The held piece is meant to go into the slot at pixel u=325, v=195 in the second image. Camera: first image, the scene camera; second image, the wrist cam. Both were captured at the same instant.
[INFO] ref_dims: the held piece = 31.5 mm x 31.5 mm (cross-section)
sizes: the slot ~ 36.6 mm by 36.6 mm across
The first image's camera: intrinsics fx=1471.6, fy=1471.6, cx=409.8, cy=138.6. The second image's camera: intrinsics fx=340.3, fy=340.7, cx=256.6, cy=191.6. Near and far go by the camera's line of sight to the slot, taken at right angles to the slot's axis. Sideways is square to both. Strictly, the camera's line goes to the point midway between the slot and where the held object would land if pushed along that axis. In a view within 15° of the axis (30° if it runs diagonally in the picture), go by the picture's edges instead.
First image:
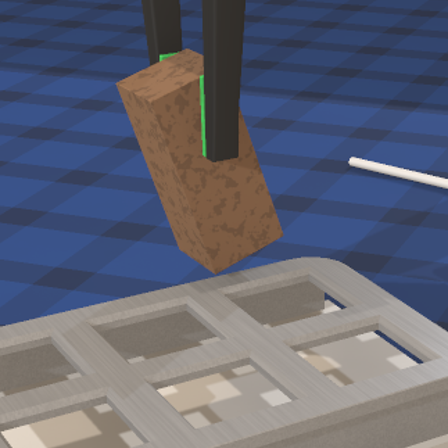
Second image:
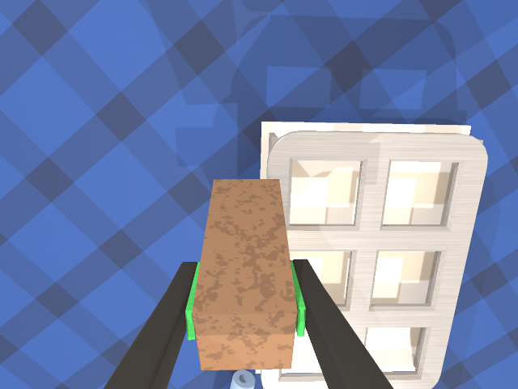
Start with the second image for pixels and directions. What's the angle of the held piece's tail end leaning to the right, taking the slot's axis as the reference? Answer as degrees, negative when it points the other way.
-7

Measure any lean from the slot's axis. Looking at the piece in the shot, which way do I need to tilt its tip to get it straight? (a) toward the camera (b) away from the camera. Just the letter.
b

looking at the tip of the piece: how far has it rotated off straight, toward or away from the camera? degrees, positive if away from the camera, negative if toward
-16°

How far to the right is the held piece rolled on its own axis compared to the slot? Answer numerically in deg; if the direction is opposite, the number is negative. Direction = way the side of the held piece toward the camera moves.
-1

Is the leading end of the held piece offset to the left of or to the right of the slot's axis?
Left
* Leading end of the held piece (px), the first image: [231, 243]
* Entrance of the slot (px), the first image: [289, 296]
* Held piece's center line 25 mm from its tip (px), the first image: [211, 189]
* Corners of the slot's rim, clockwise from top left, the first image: [223, 289], [308, 269], [356, 302], [268, 325]
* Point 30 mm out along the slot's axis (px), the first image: [287, 221]
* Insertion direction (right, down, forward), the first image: [-0.01, 0.95, 0.31]
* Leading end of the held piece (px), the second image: [246, 205]
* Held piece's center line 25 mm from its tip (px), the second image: [246, 238]
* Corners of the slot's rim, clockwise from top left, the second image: [293, 160], [363, 161], [356, 227], [289, 227]
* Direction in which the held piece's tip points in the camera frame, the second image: [-0.02, -0.56, 0.83]
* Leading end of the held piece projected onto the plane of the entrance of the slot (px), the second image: [246, 200]
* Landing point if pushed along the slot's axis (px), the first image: [231, 260]
